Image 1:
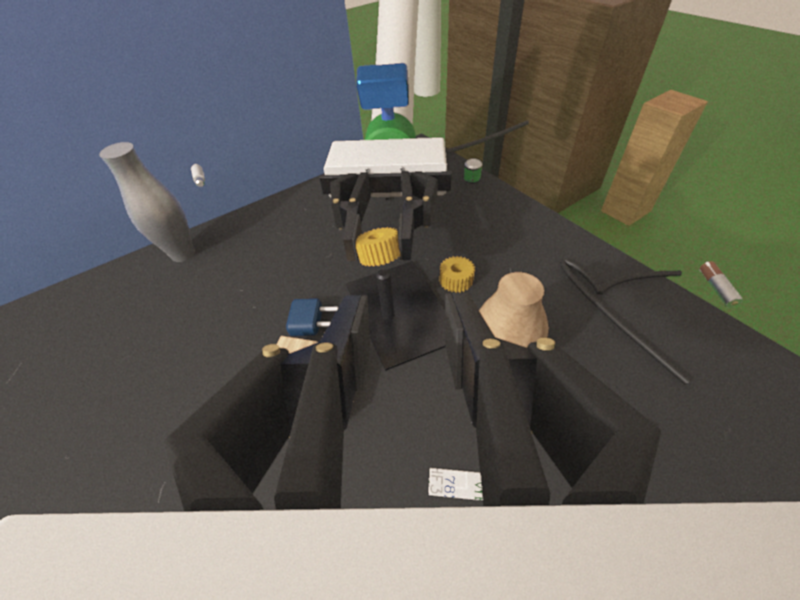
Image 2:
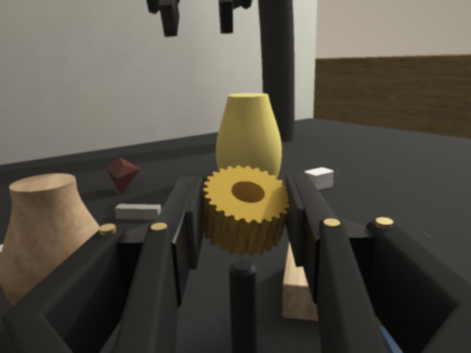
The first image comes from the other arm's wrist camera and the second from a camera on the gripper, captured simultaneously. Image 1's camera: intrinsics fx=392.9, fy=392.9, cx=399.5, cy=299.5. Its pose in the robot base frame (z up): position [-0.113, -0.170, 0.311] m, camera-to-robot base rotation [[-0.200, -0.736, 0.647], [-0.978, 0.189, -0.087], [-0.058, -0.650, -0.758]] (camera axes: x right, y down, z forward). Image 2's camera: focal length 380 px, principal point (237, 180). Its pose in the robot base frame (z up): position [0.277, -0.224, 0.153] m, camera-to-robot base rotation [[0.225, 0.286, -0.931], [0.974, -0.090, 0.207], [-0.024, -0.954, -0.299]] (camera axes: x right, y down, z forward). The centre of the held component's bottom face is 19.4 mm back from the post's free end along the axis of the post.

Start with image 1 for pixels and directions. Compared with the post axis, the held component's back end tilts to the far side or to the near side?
Far side

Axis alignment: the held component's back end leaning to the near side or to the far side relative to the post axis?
Far side

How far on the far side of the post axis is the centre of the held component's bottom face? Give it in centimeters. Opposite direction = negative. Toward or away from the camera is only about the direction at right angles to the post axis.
0.00

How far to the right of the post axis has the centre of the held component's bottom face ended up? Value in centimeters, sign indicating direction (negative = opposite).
0.01

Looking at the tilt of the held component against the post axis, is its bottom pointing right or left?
Right

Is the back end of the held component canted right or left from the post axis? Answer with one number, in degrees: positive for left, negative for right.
7

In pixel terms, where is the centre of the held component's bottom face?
(381, 256)

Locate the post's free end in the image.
(383, 272)

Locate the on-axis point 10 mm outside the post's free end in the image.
(382, 264)

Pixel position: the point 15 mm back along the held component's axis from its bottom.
(376, 239)

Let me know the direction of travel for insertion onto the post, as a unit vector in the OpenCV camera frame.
[0.06, 0.65, 0.76]

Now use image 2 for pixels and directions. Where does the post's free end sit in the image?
(242, 264)

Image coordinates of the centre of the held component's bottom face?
(241, 224)

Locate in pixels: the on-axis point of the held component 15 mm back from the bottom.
(246, 198)

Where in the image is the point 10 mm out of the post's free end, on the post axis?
(242, 244)

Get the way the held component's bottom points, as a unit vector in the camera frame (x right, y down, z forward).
[-0.14, 0.79, 0.60]

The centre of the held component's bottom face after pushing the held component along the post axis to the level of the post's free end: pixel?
(242, 264)

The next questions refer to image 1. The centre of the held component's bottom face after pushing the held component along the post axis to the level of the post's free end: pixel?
(383, 272)

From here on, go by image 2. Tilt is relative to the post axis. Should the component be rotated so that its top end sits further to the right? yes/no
no

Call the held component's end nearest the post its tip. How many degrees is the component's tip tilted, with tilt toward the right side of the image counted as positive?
-10°
